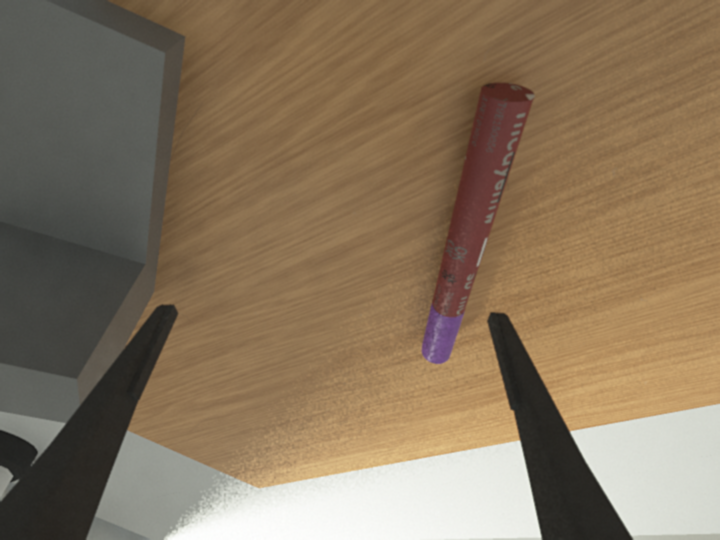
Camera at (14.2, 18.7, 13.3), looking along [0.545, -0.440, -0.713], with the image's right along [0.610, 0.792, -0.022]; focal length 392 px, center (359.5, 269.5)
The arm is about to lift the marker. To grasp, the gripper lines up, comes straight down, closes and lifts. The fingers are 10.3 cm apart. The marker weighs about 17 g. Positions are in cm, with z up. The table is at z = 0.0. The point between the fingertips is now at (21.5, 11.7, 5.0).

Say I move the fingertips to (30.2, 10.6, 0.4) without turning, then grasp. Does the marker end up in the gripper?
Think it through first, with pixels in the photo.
Open fingertips: (331, 332) and (519, 337)
Their height above the table: 0.4 cm
Way in: clear.
The fingers overlap it by 1.3 cm from their tips.
Width at the pads: 1.5 cm
Once gripped, the pads press on it head-on.
Weight: about 17 g
Center of mass: (461, 259), 6.1 cm horizontally from the middle of where it's gripped
The pads can hold that.
Answer: Yes.

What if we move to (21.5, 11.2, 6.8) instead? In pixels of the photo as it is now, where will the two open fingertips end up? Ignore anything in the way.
(147, 358) and (485, 367)

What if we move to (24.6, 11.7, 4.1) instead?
(254, 332) and (518, 339)

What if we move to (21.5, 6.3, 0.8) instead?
(141, 282) and (360, 287)

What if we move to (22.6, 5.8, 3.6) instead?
(130, 347) and (364, 352)
